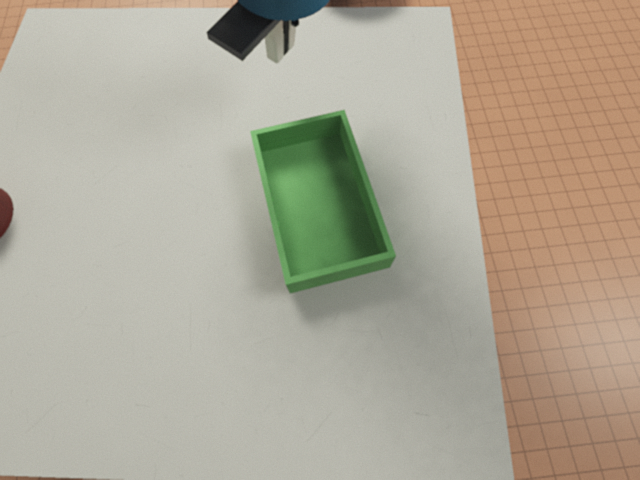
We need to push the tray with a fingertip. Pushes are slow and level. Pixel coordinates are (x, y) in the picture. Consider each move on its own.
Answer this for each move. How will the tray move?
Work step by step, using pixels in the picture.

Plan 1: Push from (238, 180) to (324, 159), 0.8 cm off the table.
Center of mass: (318, 200)
Looking along the push, its line passes 3.2 cm left of the center of mass.
Pushing on the left turns it clockwise.
Answer: It slides, and turns clockwise by about 40° (seen from above).

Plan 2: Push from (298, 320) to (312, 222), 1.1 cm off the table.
Center of mass: (318, 200)
Looking along the push, its line passes 0.1 cm left of the center of mass.
That leaves almost no lever to turn it.
Answer: It slides along with almost no turn.
